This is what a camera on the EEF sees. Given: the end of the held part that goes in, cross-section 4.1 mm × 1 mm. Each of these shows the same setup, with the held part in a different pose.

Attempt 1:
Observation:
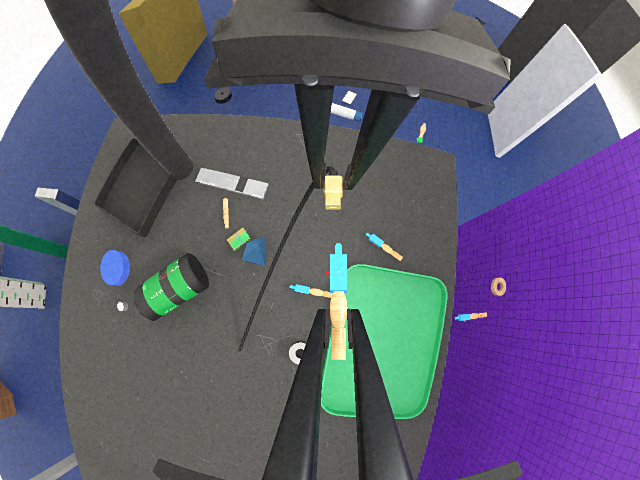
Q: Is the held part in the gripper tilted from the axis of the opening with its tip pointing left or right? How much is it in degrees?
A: 0°
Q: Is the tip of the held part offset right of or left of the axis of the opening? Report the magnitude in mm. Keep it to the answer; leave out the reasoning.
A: right, 3.7 mm
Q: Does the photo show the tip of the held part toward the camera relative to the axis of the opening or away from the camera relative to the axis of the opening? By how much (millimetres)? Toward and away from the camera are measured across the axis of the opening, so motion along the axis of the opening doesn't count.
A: toward, 4.9 mm

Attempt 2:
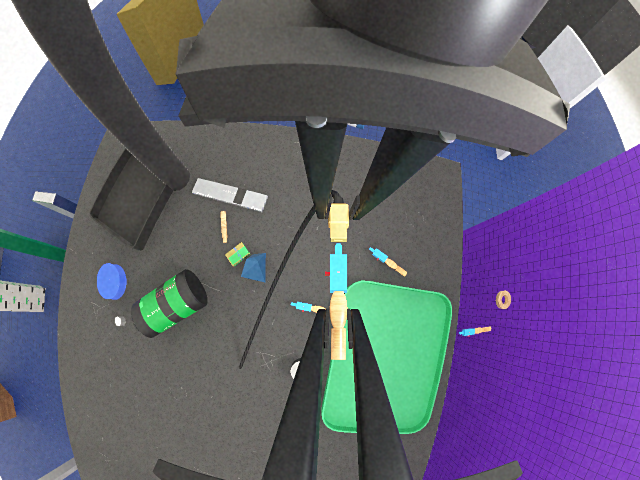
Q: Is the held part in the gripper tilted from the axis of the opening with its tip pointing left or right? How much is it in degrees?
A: 0°
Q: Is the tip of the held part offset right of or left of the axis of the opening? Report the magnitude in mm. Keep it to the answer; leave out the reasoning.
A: 0.0 mm
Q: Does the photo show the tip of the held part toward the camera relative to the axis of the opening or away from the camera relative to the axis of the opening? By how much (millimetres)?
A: 0.0 mm

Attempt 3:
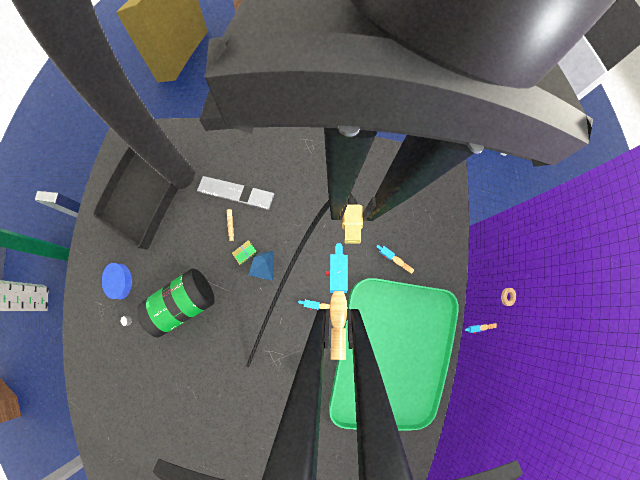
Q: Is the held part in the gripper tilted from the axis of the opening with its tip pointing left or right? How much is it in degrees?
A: 0°
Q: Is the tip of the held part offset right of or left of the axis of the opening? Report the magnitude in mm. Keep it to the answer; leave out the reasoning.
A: left, 8.5 mm
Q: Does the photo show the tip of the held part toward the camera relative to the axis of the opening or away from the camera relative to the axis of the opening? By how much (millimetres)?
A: 0.0 mm
